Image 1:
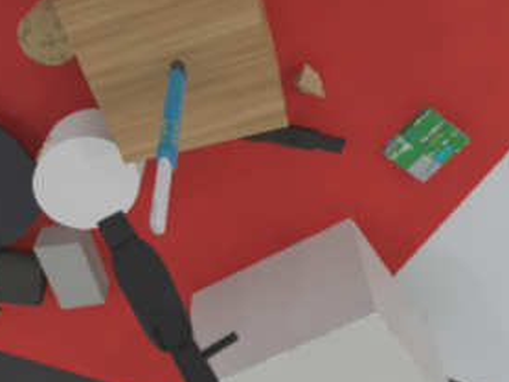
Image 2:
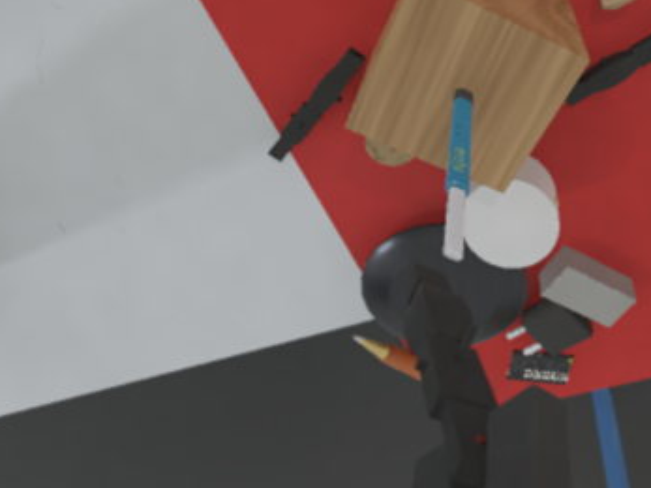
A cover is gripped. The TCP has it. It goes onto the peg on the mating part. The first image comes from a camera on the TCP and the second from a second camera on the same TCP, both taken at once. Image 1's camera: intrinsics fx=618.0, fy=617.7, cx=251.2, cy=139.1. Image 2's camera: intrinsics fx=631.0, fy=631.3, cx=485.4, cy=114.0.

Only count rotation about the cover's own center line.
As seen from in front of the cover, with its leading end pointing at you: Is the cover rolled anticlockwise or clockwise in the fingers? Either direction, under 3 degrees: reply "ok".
Clockwise
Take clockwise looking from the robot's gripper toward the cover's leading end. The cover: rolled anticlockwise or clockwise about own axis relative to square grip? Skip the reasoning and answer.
Anticlockwise
